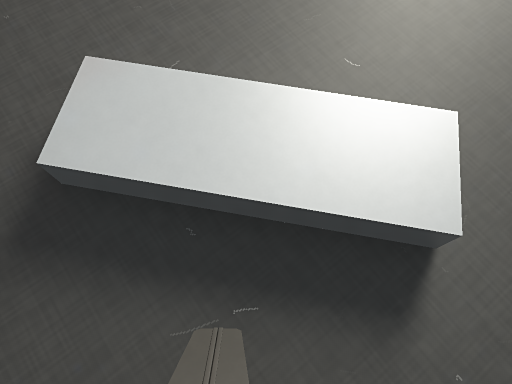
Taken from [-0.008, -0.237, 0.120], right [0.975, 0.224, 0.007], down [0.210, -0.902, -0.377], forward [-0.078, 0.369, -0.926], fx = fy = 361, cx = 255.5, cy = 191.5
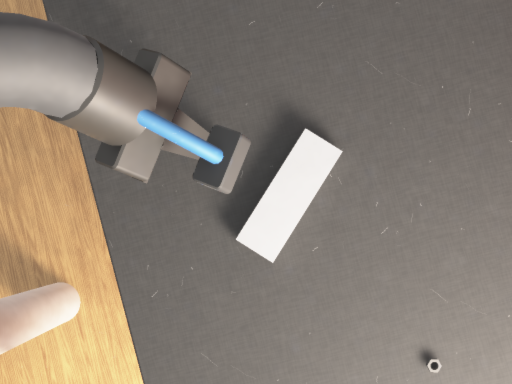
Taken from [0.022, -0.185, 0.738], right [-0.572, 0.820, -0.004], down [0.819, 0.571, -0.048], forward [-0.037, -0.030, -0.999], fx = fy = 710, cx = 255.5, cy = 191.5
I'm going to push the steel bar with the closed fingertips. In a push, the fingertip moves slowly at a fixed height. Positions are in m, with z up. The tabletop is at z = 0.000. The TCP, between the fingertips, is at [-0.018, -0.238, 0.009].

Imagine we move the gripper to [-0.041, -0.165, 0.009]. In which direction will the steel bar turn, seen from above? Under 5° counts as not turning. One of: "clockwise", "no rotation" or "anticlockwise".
clockwise
